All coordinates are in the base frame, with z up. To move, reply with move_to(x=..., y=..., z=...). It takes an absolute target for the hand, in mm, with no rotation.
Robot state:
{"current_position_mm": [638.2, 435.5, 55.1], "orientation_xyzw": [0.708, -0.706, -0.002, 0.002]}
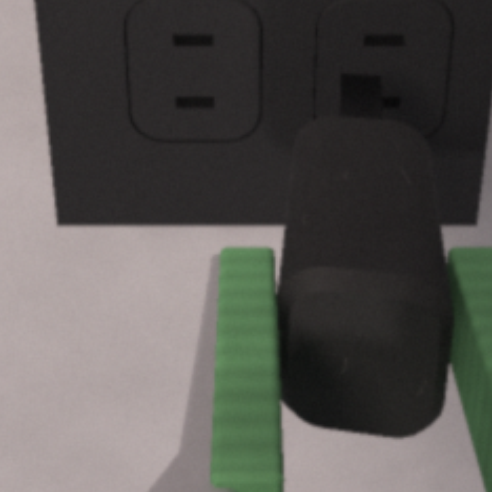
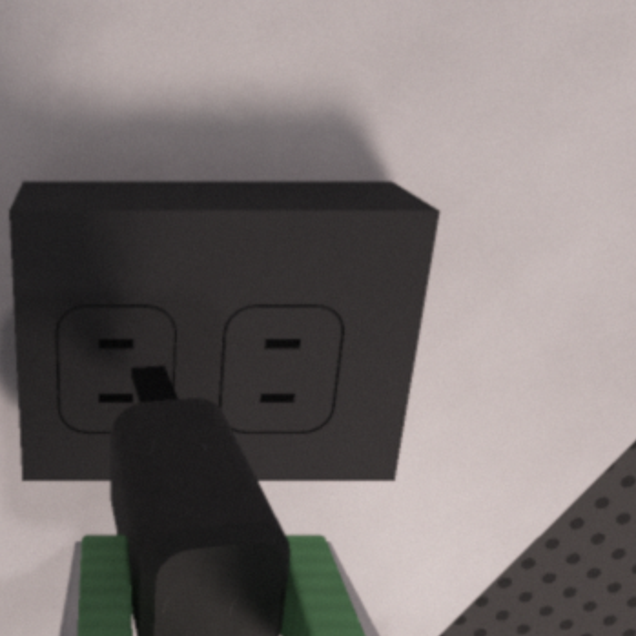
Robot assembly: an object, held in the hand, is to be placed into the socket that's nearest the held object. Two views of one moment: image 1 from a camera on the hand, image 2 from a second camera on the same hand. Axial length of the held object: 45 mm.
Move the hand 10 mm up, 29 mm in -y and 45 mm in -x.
move_to(x=593.2, y=406.5, z=65.1)
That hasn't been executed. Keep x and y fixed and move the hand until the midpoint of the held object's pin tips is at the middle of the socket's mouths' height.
move_to(x=638.2, y=435.5, z=44.9)
